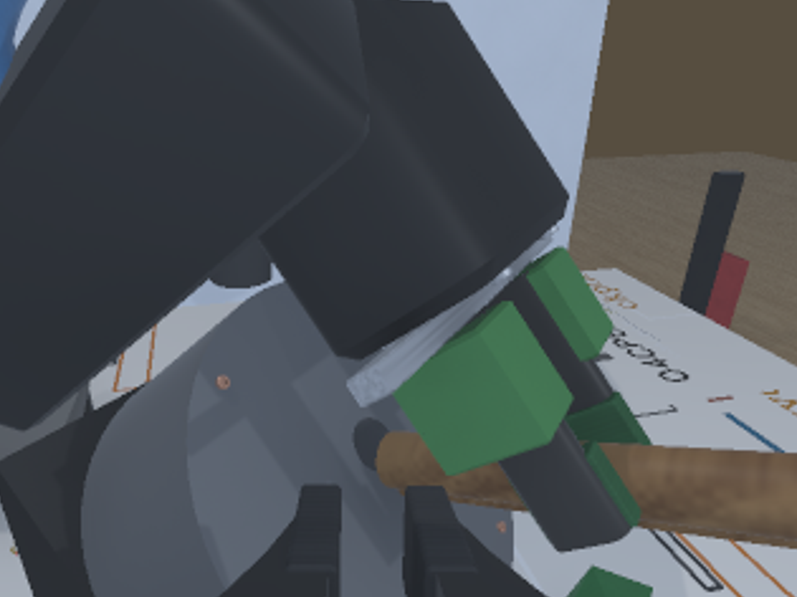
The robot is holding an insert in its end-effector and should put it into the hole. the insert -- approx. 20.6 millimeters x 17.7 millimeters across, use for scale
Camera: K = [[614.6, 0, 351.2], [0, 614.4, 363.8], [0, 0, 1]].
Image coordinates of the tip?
(393, 459)
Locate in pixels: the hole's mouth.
(374, 444)
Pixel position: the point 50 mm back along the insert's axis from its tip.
(548, 473)
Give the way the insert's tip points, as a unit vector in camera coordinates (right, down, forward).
[-0.76, 0.03, 0.65]
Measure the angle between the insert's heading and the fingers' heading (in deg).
111 degrees
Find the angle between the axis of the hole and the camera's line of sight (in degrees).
47 degrees
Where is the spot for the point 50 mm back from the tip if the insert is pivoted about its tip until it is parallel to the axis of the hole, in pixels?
(526, 406)
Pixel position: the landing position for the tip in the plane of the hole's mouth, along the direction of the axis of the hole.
(381, 464)
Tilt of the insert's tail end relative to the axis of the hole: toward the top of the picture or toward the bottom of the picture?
down
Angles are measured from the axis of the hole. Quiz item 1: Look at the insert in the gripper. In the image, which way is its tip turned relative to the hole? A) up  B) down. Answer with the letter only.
A
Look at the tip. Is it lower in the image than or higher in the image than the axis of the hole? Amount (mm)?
lower, 6.6 mm
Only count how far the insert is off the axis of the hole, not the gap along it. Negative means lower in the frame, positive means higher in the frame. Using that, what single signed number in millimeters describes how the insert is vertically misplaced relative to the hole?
-6.6 mm
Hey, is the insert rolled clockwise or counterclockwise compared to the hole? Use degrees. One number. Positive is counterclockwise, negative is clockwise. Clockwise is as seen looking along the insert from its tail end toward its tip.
1
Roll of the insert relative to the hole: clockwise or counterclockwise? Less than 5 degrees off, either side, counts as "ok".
ok
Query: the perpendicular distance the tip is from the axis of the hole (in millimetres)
6.6 mm
